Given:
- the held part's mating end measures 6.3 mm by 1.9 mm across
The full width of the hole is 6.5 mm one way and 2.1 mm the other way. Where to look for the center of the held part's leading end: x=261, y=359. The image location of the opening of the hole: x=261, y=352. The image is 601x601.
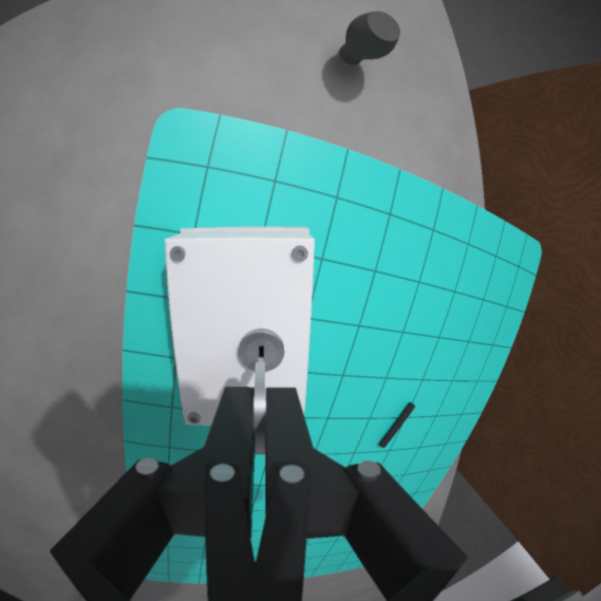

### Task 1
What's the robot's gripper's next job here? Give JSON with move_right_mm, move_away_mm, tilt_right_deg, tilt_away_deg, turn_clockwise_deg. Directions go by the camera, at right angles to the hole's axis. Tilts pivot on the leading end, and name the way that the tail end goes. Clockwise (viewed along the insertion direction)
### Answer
{"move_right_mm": 0.0, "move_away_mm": 0.0, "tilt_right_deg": -1, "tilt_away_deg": 0, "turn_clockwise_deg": 0}
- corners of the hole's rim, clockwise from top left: x=258, y=345, x=264, y=345, x=264, y=360, x=258, y=360
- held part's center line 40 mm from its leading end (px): x=260, y=425
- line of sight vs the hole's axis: 27 degrees
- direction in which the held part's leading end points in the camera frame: [-0.03, -0.32, 0.95]
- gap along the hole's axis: 5.7 mm
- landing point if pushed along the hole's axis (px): x=261, y=352
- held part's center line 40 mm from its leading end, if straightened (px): x=258, y=425
